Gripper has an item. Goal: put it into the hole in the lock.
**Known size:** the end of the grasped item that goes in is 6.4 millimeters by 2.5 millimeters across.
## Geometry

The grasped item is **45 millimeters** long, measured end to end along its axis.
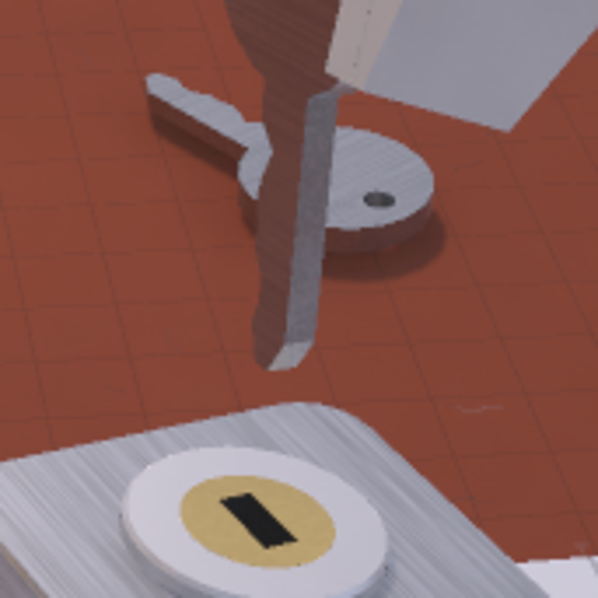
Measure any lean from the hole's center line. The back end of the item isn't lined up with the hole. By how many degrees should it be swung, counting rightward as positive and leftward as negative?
+6°
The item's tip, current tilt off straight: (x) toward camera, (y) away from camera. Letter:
x
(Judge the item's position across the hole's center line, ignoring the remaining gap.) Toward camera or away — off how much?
0.8 mm away from the camera.
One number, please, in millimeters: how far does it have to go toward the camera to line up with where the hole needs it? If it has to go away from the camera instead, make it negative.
+0.8 mm
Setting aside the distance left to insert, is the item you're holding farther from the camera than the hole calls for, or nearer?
Farther
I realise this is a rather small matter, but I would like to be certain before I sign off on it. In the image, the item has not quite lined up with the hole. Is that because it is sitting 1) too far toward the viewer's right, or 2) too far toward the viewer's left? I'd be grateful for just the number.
2
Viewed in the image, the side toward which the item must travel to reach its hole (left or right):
Right
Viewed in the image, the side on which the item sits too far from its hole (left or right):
Left
